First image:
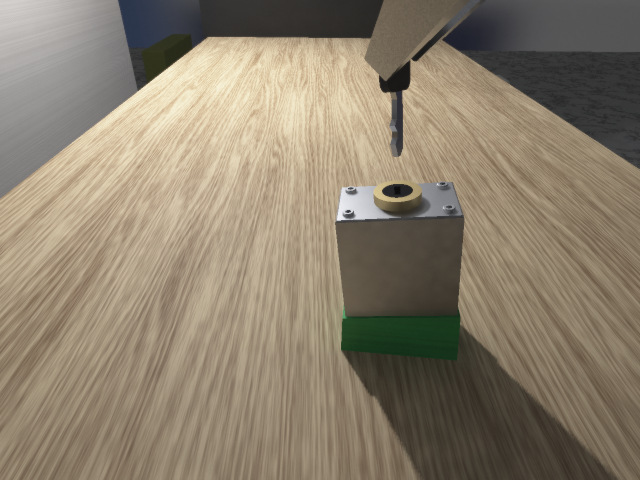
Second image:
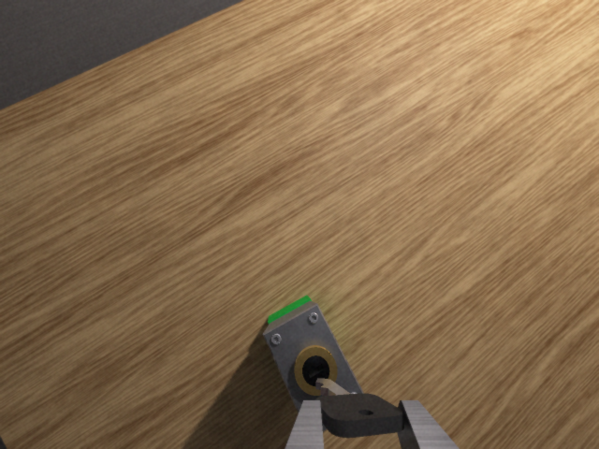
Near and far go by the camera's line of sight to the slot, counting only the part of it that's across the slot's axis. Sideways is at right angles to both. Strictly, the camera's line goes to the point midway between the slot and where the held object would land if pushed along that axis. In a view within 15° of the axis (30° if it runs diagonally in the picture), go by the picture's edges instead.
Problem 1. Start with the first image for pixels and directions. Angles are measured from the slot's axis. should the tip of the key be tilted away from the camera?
yes
